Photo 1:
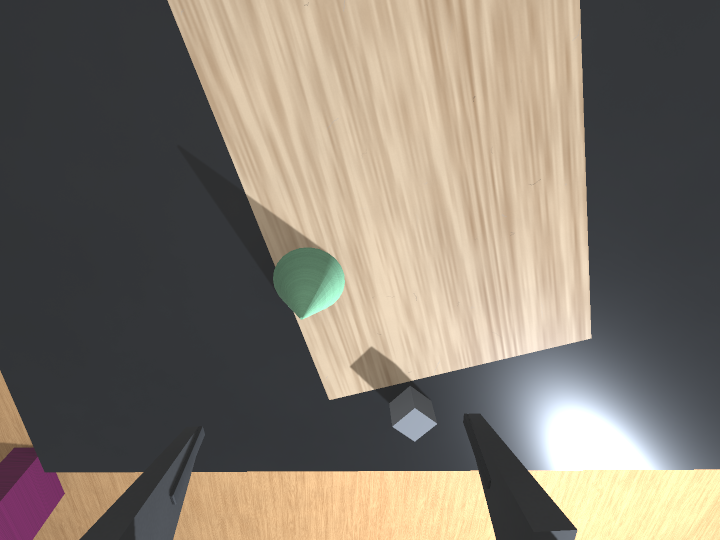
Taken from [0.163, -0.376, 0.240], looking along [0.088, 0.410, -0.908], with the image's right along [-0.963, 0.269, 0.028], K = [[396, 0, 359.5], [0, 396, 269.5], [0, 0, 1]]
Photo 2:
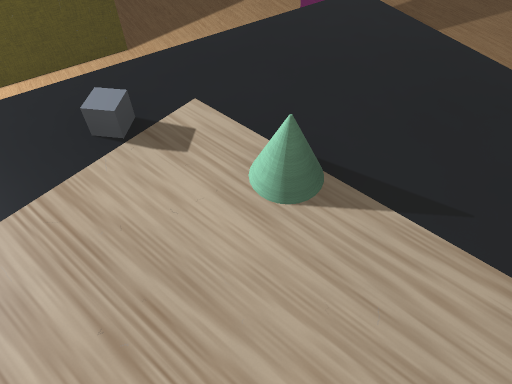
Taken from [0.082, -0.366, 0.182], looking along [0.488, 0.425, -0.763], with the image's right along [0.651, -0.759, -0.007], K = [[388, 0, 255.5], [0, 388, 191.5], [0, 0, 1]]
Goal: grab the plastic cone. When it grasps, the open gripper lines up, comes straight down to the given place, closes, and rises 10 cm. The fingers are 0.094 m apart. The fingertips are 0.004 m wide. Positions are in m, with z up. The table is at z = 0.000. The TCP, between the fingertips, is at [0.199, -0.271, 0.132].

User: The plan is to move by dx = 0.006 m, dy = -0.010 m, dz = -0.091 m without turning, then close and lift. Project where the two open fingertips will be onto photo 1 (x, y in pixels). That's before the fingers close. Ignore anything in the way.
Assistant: [240, 292] and [407, 285]

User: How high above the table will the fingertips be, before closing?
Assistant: 0.042 m

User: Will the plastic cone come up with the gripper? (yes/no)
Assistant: no

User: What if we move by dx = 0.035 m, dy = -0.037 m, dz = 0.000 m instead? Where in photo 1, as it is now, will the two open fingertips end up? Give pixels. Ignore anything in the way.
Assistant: [58, 375] and [342, 362]

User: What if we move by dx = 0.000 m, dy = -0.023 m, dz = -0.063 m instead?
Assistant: [227, 294] and [421, 286]

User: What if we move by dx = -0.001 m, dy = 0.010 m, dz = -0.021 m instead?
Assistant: [234, 407] and [457, 396]

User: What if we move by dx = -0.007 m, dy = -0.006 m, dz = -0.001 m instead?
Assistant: [216, 411] and [478, 398]
